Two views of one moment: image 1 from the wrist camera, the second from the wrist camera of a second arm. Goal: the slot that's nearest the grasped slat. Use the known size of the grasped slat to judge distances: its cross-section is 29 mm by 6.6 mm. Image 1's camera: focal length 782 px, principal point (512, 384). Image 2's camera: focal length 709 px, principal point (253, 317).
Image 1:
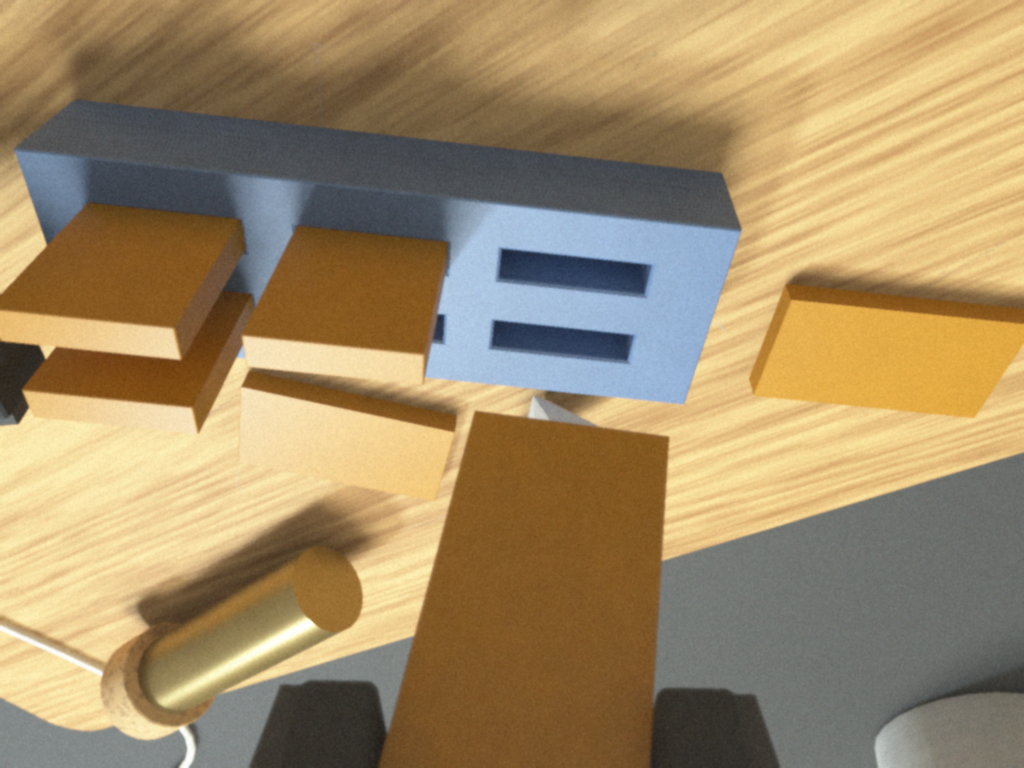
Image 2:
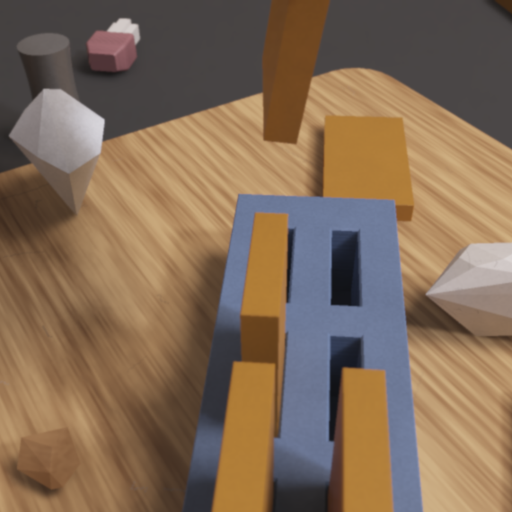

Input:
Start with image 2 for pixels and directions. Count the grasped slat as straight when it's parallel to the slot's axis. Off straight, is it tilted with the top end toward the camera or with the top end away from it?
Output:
Top toward
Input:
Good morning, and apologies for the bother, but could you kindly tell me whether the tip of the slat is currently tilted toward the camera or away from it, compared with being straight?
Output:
Away
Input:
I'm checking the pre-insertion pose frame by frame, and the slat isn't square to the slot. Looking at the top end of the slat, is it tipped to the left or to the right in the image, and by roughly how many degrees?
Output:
To the right, about 9°
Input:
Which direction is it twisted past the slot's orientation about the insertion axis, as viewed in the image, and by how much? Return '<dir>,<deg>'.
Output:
counterclockwise,5
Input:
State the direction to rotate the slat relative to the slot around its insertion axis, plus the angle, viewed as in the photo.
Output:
clockwise, 5°
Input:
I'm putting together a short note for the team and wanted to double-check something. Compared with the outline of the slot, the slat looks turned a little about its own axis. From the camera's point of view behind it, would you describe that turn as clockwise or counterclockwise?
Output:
Counterclockwise
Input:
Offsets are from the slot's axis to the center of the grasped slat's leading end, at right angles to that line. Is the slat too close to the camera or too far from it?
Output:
Too close
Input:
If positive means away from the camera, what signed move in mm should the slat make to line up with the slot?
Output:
+1 mm
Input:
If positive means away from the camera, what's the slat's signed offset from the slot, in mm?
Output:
-1 mm
